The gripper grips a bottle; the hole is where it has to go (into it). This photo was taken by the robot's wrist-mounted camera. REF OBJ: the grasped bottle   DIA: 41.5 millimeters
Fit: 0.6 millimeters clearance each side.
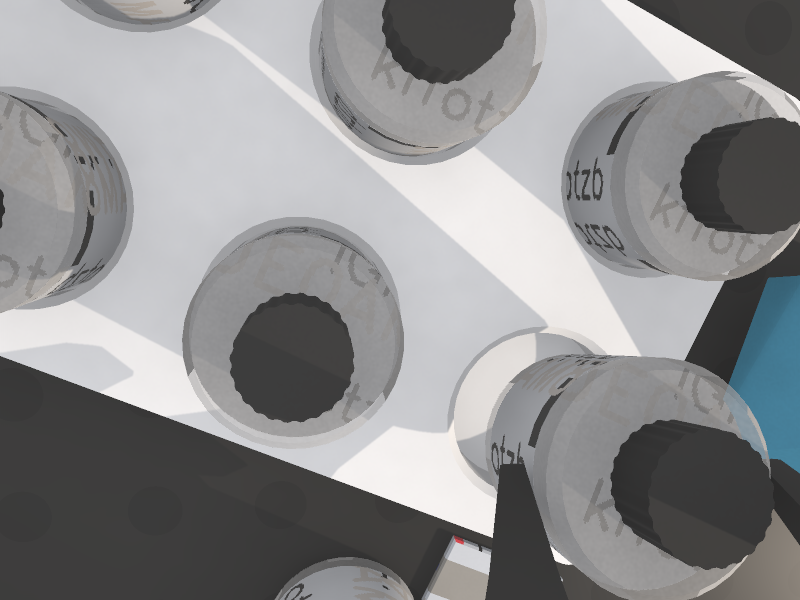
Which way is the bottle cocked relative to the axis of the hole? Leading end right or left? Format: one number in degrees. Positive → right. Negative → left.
-1
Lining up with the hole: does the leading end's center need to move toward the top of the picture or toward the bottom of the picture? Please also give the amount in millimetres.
up, 2.0 mm
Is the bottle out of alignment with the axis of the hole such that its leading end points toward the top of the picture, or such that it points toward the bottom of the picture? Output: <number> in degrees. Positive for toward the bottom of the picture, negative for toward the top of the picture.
13
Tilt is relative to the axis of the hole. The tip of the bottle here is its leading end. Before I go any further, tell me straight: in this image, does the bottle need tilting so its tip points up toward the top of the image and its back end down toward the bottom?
Yes
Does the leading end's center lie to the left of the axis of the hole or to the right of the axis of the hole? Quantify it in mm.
right, 3.1 mm
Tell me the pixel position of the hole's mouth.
[539, 418]
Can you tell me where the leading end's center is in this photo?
[569, 443]
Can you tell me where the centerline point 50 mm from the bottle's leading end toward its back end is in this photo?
[697, 492]
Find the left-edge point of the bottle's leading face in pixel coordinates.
[491, 447]
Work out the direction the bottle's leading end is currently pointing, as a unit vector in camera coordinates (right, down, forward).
[-0.15, 0.07, 0.99]
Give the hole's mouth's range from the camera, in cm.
16.6 cm
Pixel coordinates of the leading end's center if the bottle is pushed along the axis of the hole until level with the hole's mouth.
[550, 425]
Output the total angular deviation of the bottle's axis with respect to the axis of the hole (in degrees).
13 degrees
